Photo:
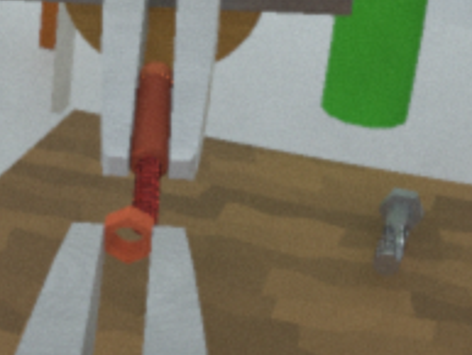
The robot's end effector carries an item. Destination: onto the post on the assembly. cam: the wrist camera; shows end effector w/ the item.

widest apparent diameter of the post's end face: 27 px
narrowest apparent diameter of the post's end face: 20 px
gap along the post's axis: 9.2 mm
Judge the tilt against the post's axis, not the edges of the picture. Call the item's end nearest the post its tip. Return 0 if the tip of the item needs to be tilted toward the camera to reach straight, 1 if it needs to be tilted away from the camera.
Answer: 0
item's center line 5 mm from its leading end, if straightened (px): (129,243)
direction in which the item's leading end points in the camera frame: [0.08, -0.27, 0.96]
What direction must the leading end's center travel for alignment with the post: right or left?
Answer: right
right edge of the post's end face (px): (157,227)
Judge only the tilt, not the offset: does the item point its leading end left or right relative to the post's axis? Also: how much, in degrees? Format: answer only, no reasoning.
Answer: right, 4°
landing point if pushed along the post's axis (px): (133,200)
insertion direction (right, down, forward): [0.03, -0.40, 0.92]
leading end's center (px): (130,227)
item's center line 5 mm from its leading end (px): (127,241)
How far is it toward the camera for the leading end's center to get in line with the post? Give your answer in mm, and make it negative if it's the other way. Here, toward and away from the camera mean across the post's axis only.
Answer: -6.9
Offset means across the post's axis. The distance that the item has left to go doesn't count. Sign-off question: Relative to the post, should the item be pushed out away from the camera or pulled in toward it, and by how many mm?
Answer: Out away from the camera, 6.9 mm
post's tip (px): (143,225)
